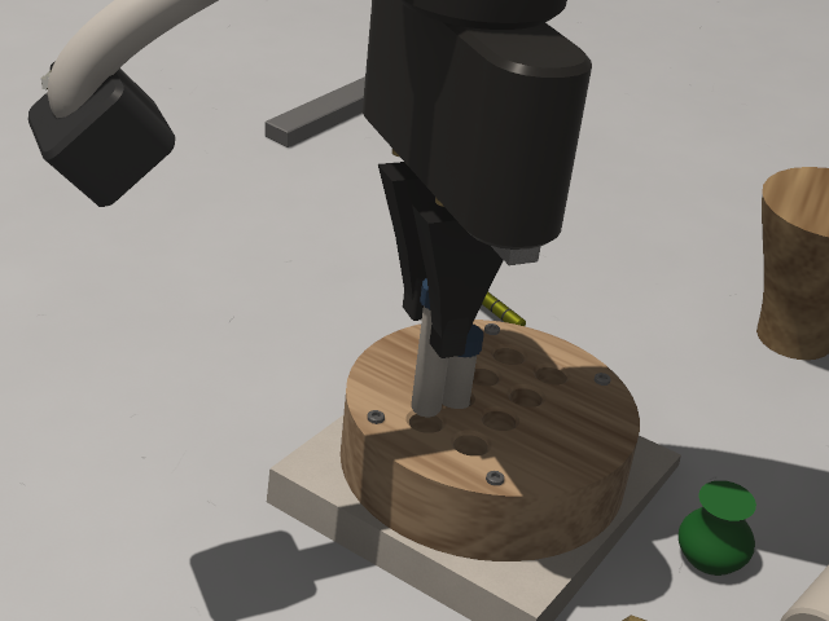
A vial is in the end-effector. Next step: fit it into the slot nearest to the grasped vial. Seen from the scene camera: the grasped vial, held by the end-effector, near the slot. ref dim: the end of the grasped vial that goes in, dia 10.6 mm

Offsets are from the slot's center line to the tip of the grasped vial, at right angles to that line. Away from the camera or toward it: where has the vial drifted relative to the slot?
Away from it
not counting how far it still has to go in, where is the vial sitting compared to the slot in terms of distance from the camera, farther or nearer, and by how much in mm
farther, 1.5 mm
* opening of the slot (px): (426, 420)
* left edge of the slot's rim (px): (409, 418)
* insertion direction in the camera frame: [-0.10, 0.84, 0.53]
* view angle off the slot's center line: 53°
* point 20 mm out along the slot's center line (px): (432, 373)
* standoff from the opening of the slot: 3.8 mm
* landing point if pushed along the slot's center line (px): (424, 417)
